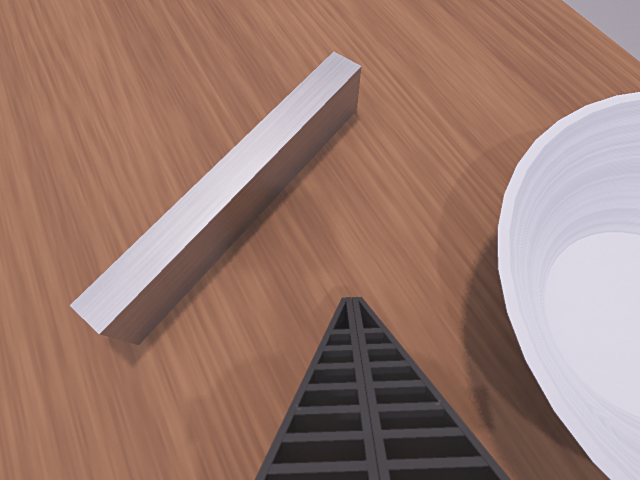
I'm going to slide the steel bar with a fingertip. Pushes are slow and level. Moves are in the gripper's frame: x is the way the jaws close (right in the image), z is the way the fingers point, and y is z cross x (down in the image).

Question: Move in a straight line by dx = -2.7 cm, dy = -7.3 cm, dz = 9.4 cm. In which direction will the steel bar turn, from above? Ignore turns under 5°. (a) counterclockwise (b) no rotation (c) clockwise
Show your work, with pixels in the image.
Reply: The push goes from [351, 312] to [280, 73].
In the image, it goes mostly up.
The center of mass is at [243, 187]. Projected to the push's height, it's at [240, 178].
The push's line passes right of the center of mass.
Pushing up, right of the center of mass, turns it counterclockwise.
Answer: a
